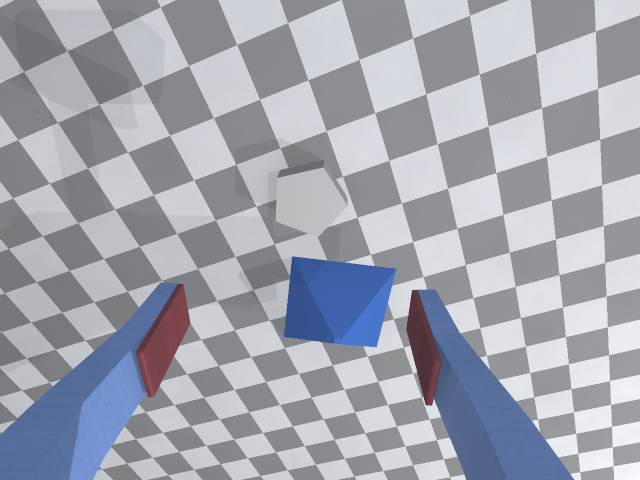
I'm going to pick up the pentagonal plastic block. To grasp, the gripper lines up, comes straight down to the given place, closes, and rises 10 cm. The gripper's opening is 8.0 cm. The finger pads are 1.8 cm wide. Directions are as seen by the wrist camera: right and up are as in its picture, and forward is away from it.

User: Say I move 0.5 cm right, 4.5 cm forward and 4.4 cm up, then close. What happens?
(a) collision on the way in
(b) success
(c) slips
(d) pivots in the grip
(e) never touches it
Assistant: b
